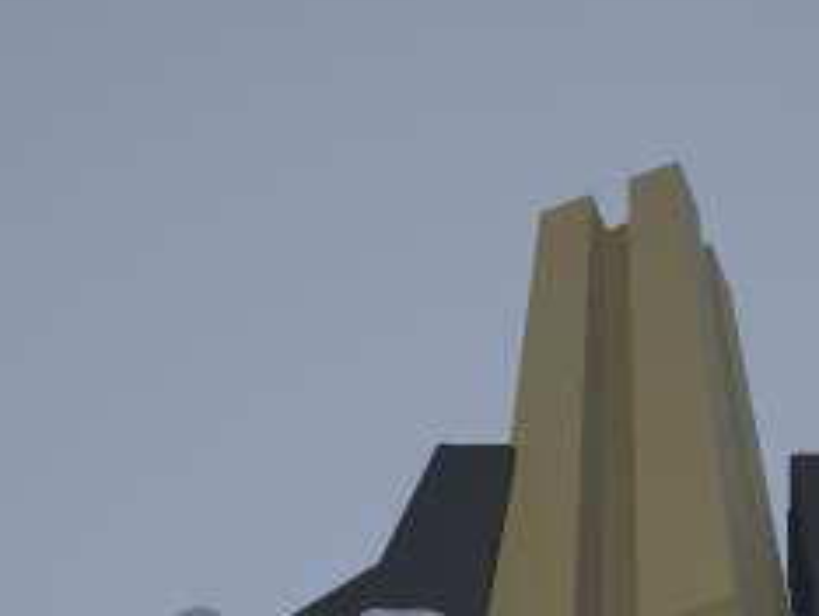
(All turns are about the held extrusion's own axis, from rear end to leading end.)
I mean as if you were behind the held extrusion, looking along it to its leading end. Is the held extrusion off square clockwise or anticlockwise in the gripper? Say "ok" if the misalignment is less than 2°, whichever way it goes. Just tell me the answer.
anticlockwise
